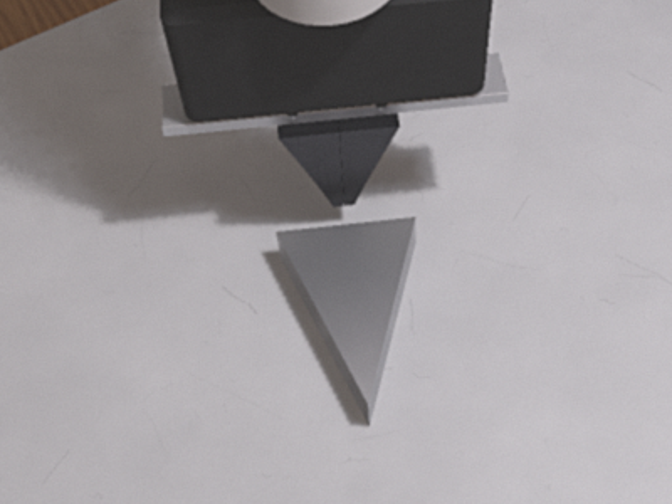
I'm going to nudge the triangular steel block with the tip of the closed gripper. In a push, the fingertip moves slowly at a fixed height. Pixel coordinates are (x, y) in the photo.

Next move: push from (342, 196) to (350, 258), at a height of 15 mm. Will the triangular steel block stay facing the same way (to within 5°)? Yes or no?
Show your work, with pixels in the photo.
In the photo, it goes mostly down.
The center of mass is at (353, 293). Projected to the push's height, it's at (353, 288).
The push's line passes through the center of mass.
Pushing down, through the center of mass, slides it with almost no turn.
Answer: Yes
